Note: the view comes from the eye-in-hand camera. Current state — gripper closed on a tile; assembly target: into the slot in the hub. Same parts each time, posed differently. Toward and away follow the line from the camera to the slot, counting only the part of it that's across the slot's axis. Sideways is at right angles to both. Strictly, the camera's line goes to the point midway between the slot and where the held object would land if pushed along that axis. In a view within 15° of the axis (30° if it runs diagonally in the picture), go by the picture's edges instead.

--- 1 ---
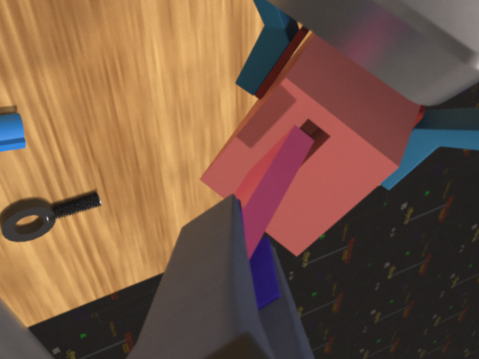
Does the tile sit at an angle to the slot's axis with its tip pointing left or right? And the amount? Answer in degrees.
0 degrees

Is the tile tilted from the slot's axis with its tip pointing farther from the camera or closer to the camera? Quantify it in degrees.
0 degrees

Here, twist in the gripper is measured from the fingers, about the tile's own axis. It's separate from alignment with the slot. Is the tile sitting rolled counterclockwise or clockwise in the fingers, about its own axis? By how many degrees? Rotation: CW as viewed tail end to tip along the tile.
18 degrees counterclockwise

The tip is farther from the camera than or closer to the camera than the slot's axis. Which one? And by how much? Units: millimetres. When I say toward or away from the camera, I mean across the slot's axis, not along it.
2 mm closer

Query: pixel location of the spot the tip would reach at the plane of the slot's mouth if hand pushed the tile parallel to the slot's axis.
(288, 142)

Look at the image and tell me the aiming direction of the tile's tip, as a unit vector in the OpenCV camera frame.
[0.39, -0.49, 0.78]

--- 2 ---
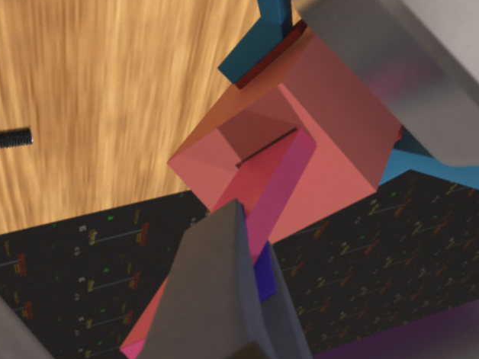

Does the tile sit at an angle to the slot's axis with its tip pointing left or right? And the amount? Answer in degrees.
0 degrees

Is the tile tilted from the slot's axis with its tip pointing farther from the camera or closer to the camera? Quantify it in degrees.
0 degrees

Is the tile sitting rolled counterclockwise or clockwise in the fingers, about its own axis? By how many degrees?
7 degrees counterclockwise

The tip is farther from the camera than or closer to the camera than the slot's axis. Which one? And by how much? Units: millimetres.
2 mm closer

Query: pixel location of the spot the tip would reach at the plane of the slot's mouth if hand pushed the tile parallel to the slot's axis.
(279, 154)

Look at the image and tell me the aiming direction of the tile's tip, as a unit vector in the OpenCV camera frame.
[0.39, -0.49, 0.78]

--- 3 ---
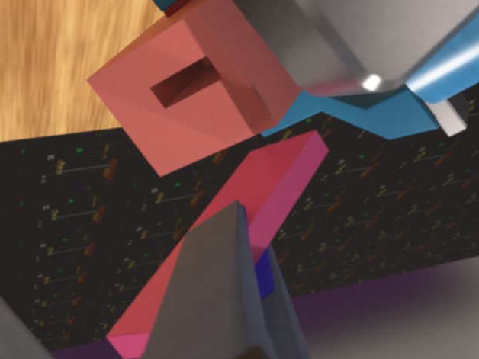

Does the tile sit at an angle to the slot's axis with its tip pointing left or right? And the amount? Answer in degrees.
2 degrees right

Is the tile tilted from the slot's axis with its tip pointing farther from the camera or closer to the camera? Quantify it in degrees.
3 degrees closer

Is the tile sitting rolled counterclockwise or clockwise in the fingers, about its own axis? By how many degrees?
2 degrees clockwise

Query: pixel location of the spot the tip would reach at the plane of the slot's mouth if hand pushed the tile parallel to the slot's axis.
(295, 140)

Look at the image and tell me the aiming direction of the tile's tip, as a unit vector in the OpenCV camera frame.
[0.47, -0.51, 0.72]

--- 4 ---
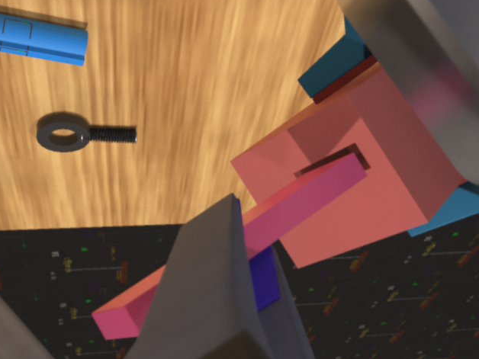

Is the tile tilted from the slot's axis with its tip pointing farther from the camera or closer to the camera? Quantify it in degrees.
13 degrees closer

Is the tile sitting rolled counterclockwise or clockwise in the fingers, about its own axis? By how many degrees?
10 degrees counterclockwise

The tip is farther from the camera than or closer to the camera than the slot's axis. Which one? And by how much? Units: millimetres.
5 mm closer

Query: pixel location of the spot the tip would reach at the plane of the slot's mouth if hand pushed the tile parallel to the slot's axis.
(346, 163)

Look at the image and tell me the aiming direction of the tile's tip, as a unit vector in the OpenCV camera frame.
[0.75, -0.40, 0.53]

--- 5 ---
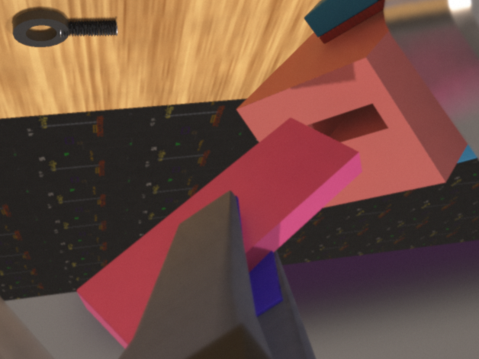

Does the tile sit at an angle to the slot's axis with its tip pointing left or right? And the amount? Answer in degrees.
9 degrees right

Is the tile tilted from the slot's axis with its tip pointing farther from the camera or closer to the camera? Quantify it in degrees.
14 degrees closer

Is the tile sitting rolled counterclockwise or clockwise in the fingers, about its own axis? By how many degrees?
30 degrees clockwise

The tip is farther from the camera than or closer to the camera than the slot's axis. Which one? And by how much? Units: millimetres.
2 mm closer

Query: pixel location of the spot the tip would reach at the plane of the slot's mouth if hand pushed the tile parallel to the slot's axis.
(344, 119)

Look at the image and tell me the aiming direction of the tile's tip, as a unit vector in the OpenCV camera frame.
[0.73, -0.55, 0.41]

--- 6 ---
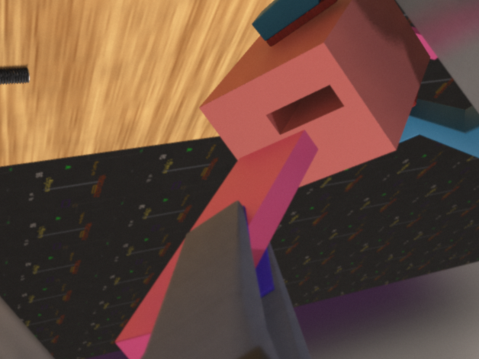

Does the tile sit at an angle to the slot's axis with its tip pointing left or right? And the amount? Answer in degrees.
0 degrees

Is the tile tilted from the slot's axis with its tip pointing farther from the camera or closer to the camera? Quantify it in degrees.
0 degrees

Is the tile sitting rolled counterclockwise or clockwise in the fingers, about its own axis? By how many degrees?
0 degrees

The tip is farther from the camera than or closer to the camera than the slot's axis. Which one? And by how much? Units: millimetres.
0 mm

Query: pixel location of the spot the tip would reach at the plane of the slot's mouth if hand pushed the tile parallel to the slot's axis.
(303, 110)

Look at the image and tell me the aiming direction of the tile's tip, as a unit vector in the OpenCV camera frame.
[0.39, -0.49, 0.78]

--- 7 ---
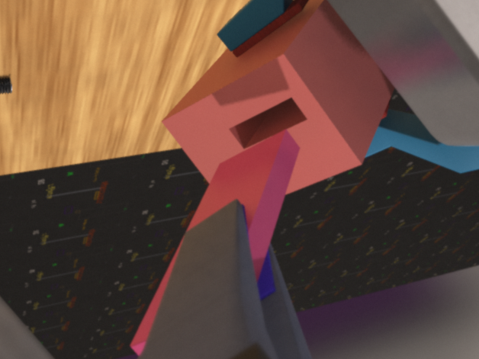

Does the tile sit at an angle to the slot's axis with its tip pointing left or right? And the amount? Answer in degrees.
6 degrees left

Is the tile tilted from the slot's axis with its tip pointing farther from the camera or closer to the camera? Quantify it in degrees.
7 degrees farther

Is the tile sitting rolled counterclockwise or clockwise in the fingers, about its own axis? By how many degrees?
0 degrees

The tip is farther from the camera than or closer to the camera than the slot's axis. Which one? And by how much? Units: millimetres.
1 mm farther

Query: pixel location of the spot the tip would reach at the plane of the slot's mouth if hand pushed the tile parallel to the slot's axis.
(273, 133)

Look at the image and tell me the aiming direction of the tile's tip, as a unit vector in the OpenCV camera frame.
[0.26, -0.46, 0.85]

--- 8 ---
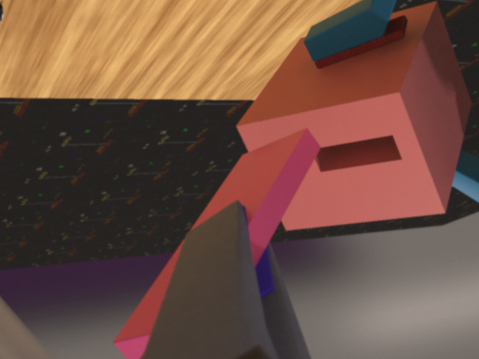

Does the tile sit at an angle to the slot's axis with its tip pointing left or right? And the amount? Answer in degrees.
1 degree right

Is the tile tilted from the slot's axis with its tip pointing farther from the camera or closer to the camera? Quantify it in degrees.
2 degrees closer

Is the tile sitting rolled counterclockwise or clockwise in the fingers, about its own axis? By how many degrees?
0 degrees

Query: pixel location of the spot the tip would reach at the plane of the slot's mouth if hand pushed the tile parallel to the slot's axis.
(292, 131)

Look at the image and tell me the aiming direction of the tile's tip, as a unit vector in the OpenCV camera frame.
[0.41, -0.51, 0.76]
